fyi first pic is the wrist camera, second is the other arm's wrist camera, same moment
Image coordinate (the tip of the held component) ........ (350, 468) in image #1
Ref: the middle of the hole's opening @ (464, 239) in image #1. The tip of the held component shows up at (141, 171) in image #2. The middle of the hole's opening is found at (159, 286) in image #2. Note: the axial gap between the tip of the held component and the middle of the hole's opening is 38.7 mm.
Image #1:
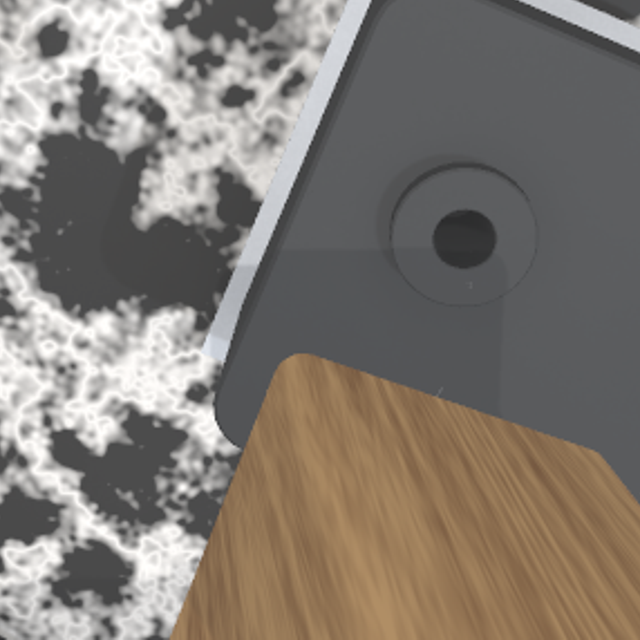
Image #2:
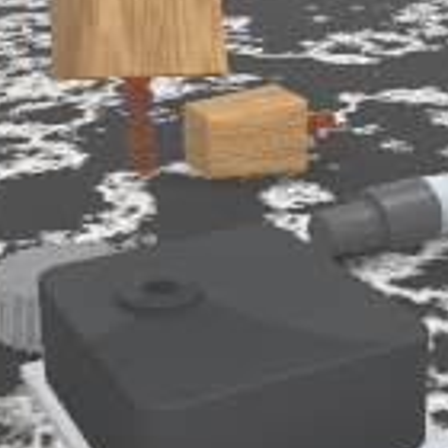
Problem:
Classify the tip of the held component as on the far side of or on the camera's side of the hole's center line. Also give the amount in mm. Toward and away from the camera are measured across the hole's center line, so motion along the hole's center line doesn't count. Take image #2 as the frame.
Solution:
Camera's side, 19.8 mm
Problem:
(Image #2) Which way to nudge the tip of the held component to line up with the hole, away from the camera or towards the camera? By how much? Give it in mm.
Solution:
Away, 19.8 mm
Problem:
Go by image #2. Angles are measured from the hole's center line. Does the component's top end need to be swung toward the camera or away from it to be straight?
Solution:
The top end needs to be swung toward the camera.
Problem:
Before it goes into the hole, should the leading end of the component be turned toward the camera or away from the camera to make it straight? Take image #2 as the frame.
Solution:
away
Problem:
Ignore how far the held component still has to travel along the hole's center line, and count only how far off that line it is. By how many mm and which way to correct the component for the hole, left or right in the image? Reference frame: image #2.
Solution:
3.2 mm right
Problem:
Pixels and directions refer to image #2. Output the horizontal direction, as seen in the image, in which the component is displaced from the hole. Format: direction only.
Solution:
left
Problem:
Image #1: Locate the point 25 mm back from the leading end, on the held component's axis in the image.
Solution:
(395, 596)
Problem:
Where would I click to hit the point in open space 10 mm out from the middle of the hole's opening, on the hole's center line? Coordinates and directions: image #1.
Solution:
(471, 267)
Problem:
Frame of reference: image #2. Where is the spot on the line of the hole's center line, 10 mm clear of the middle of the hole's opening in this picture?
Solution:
(157, 251)
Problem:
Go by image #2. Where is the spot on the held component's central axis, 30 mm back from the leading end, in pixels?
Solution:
(135, 42)
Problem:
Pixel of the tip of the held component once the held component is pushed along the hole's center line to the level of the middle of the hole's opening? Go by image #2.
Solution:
(148, 322)
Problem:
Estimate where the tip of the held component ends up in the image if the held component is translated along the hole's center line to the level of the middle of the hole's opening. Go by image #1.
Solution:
(356, 311)
